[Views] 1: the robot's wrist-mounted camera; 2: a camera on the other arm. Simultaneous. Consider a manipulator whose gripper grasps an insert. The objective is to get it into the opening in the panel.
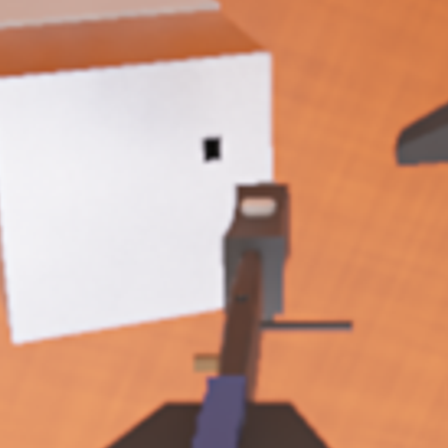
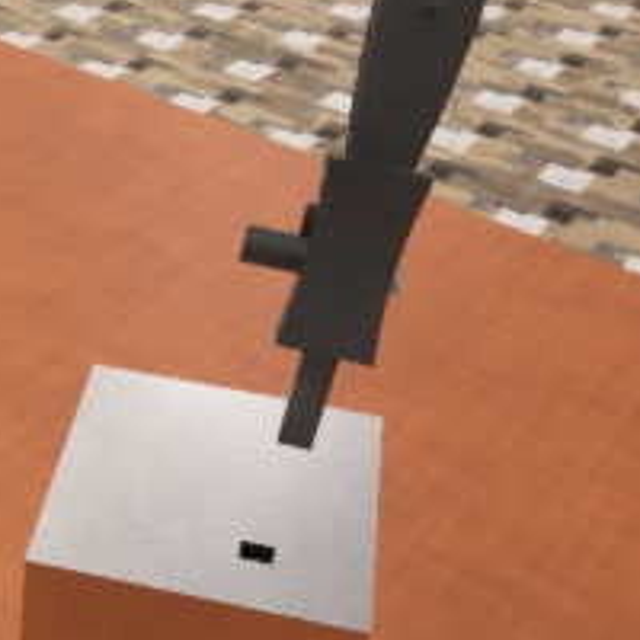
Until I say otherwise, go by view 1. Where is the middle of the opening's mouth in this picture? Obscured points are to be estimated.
(212, 149)

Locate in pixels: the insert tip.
(266, 191)

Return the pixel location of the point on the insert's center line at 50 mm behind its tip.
(239, 363)

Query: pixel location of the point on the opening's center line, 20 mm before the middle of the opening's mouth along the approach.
(252, 198)

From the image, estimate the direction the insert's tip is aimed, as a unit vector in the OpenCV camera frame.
[0.00, -0.33, 0.95]

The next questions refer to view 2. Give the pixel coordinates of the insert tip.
(293, 443)

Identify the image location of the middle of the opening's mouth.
(256, 552)

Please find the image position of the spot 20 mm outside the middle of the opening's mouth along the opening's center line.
(293, 423)

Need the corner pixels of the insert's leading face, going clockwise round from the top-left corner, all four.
(276, 435), (310, 443), (311, 451), (276, 443)

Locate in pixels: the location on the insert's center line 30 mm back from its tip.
(383, 148)

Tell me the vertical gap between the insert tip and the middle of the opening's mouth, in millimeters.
19.2 mm

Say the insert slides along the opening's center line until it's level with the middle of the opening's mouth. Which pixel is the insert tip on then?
(257, 566)

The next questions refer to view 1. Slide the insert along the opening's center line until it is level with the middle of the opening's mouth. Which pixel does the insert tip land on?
(227, 145)

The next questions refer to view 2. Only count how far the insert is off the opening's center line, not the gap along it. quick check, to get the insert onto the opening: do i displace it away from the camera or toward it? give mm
away from the camera, 2.3 mm

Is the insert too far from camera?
No

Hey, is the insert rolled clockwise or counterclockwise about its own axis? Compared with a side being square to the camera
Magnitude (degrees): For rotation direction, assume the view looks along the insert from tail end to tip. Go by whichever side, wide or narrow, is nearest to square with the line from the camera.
Can't tell exactly from this view: somewhere between 0° and 35° counterclockwise. I'd look again from closer, or from another side.

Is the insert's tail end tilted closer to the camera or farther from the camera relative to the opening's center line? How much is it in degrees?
farther, 21°

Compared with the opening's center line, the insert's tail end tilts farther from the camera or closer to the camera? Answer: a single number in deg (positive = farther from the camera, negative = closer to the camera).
21

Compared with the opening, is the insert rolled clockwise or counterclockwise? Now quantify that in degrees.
Unclear from this view: somewhere between 16° clockwise and 17° counterclockwise. A closer look or another angle would help.

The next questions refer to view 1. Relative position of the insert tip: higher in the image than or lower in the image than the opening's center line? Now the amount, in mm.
higher, 0.3 mm
